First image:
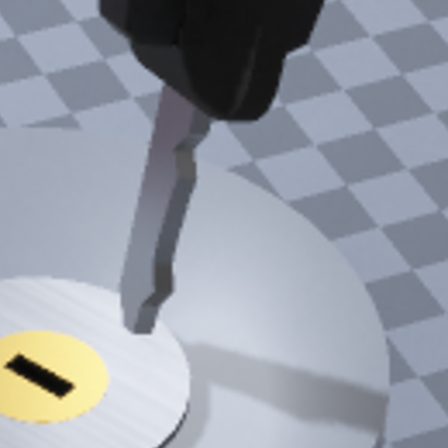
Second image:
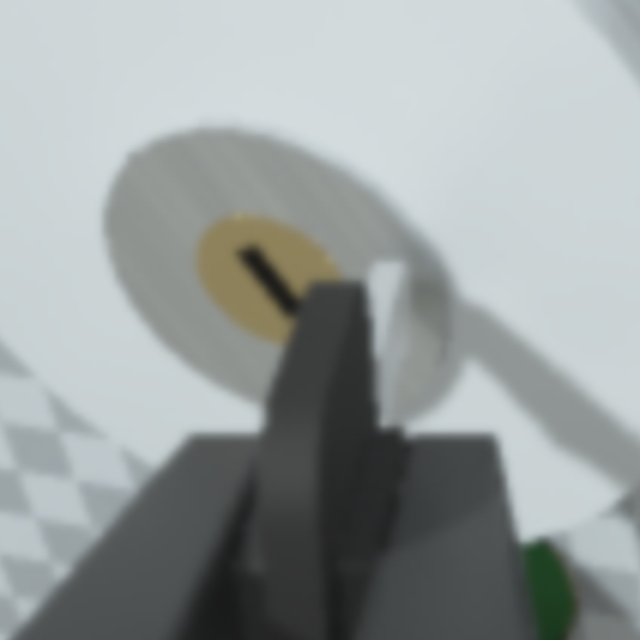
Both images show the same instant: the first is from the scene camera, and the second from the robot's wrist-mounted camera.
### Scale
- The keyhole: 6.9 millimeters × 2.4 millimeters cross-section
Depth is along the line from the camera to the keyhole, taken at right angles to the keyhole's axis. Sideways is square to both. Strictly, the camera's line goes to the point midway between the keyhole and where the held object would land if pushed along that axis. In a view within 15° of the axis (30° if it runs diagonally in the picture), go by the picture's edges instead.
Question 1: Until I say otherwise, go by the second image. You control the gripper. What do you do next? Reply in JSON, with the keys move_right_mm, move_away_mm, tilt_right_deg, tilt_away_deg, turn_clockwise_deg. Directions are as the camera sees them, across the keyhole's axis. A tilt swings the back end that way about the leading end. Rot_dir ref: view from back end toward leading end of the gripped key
{"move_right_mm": -7.9, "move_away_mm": 7.5, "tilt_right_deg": -6, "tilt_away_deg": 23, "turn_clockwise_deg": -30}
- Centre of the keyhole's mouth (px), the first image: x=40, y=376
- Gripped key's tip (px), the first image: x=137, y=329
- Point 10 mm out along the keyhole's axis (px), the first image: x=44, y=294
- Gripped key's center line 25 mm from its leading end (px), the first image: x=192, y=77
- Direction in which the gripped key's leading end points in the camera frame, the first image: [-0.20, 0.95, 0.24]
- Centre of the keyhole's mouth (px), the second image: x=272, y=282
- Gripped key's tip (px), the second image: x=396, y=287
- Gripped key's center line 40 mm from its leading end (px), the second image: x=321, y=567
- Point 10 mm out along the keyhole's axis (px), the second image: x=214, y=368
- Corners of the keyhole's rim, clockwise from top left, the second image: x=233, y=251, x=256, y=243, x=310, y=312, x=287, y=319
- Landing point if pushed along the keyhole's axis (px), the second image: x=400, y=281
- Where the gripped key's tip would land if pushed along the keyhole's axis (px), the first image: x=137, y=335
